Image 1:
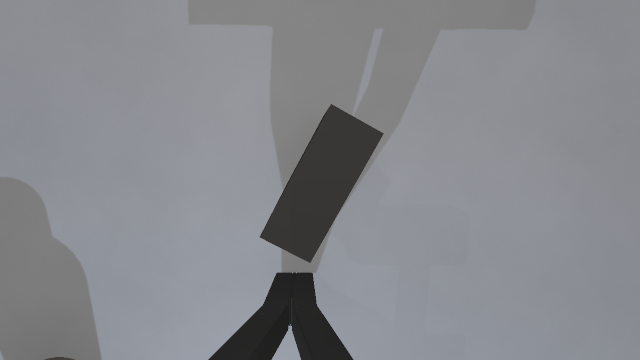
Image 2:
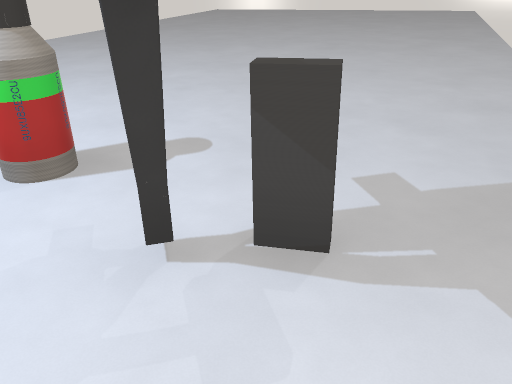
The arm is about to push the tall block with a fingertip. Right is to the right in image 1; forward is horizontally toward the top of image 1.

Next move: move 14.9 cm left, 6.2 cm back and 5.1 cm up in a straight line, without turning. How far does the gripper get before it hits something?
About 12.1 cm
